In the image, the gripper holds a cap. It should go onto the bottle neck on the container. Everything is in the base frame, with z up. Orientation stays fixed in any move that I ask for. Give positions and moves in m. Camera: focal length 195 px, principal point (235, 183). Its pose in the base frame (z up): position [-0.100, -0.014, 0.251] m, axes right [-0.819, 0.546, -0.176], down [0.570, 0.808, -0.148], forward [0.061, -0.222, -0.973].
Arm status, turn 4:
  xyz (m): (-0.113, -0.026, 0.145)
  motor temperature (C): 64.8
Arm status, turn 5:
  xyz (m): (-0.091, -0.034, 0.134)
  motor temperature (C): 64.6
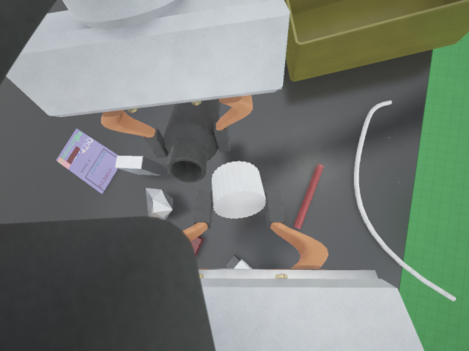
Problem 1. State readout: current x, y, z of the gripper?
(-0.091, -0.034, 0.134)

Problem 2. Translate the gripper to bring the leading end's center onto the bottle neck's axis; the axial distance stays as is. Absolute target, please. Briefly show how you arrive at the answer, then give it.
Now at (-0.091, -0.034, 0.134)
Move by (0.026, -0.018, 0.008)
x: -0.091 + 0.026 = -0.065
y: -0.034 - 0.018 = -0.052
z: 0.134 + 0.008 = 0.142
Answer: (-0.065, -0.052, 0.142)

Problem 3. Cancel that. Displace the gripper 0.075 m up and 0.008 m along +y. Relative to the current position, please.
(0.000, 0.008, 0.075)

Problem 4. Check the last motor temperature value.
64.6 C
